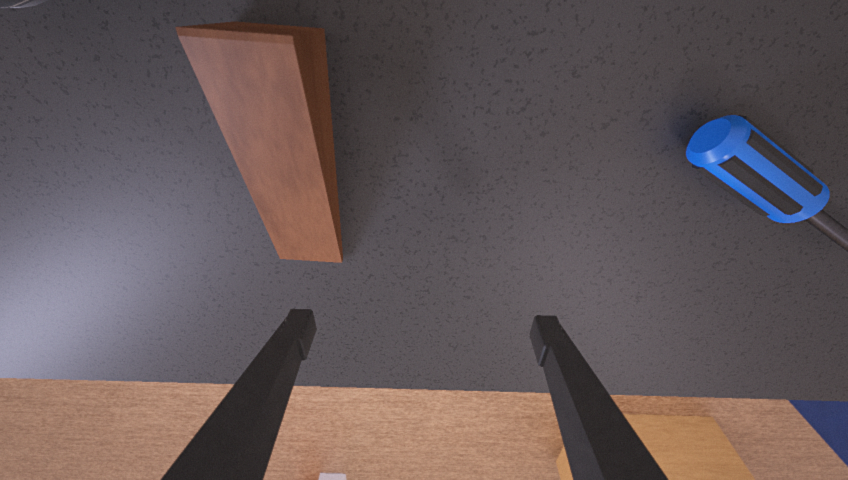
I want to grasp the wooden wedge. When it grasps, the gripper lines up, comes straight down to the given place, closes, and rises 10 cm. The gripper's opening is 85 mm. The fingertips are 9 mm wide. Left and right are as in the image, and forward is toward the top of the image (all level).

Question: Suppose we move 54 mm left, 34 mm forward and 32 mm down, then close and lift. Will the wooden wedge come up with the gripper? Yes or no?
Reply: Yes

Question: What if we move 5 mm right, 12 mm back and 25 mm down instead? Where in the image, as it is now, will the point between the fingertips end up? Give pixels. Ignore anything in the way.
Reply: (434, 300)

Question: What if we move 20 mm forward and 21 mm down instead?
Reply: (424, 249)

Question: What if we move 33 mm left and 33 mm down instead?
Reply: (354, 268)

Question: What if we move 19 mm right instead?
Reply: (470, 323)

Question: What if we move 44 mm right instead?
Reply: (536, 323)

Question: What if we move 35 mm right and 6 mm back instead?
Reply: (510, 334)

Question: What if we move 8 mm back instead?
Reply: (423, 335)
